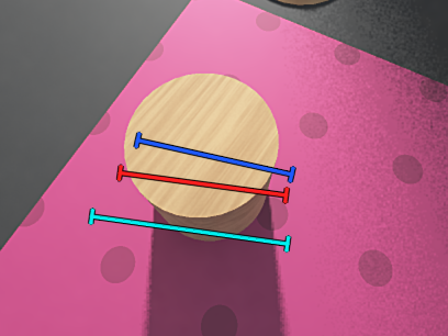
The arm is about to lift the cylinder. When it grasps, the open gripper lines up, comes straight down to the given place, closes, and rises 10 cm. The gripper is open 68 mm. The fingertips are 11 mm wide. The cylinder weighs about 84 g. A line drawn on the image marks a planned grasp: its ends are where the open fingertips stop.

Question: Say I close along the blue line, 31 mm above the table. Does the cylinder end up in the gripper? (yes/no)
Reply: yes
